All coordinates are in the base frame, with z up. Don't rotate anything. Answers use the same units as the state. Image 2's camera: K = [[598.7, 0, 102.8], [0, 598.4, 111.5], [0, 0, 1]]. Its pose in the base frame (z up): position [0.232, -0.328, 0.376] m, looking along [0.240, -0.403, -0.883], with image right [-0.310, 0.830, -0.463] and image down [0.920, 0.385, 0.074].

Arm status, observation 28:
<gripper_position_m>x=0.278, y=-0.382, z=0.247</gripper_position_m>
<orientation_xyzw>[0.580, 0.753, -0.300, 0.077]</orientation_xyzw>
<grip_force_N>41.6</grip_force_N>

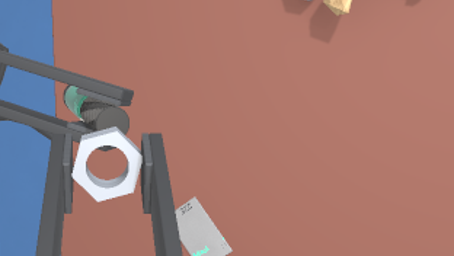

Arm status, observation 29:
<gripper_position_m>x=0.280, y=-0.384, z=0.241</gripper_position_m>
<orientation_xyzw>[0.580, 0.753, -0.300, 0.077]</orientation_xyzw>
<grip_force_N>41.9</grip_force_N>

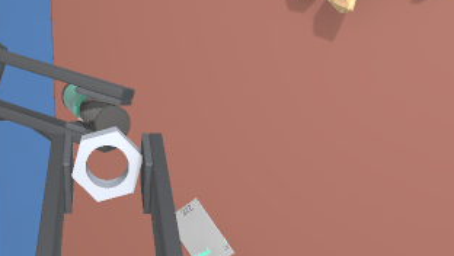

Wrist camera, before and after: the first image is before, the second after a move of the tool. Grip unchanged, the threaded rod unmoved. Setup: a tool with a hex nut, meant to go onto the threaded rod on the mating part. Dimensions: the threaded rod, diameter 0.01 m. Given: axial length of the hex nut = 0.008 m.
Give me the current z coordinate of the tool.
0.241

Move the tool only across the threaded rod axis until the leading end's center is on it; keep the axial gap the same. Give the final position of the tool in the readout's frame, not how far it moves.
x=0.271, y=-0.386, z=0.240

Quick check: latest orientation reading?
[0.580, 0.753, -0.300, 0.077]
